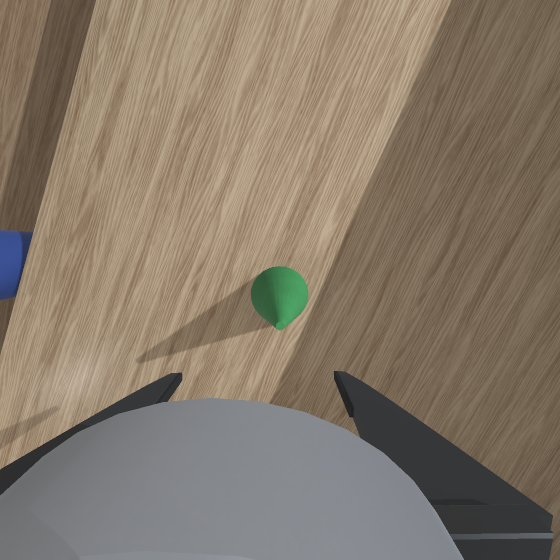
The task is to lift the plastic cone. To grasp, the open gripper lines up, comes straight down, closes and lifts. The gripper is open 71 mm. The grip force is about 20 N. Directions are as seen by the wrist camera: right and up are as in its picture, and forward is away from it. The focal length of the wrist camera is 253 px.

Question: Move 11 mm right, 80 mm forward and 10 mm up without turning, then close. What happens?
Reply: It's held firmly, and lifts cleanly.

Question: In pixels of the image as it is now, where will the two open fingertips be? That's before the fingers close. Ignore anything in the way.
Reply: (235, 325) and (325, 324)

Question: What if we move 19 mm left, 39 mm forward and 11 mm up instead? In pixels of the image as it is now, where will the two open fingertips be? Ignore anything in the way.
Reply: (175, 335) and (289, 334)

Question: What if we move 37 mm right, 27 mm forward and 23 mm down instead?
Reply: (265, 397) and (388, 395)

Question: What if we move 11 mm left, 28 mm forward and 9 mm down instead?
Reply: (182, 372) and (305, 371)

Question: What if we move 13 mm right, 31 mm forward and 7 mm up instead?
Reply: (224, 345) and (344, 343)

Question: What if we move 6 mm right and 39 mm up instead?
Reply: (195, 292) and (346, 291)

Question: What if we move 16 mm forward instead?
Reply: (193, 364) and (327, 363)

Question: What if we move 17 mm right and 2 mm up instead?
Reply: (219, 371) and (370, 369)

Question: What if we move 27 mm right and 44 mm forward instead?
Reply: (250, 350) and (361, 349)
